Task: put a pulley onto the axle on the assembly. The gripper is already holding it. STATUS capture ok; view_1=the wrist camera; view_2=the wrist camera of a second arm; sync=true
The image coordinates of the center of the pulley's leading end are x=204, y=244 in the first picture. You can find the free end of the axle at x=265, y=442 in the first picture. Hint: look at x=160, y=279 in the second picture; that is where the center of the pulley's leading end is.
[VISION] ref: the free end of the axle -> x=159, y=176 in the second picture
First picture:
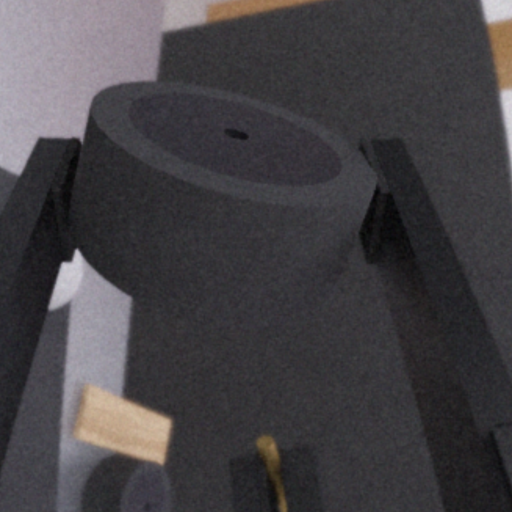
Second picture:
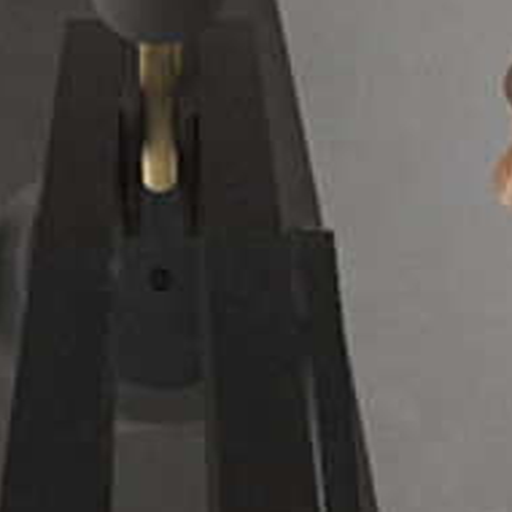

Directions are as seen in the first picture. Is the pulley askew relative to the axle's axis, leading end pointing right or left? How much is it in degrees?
left, 29°

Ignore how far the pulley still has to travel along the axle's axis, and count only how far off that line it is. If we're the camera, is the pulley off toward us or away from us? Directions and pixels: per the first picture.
away from us
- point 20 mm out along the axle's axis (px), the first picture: x=246, y=386
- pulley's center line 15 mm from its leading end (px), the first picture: x=225, y=170
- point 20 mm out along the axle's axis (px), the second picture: x=159, y=232
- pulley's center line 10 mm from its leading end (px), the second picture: x=133, y=289
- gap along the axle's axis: 54.4 mm
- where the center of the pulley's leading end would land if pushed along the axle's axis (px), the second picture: x=161, y=147
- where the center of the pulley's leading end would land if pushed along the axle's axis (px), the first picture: x=263, y=429

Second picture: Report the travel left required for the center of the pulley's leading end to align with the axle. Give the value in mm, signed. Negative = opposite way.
0.2

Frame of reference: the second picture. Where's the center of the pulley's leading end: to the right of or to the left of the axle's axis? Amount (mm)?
right, 0.2 mm
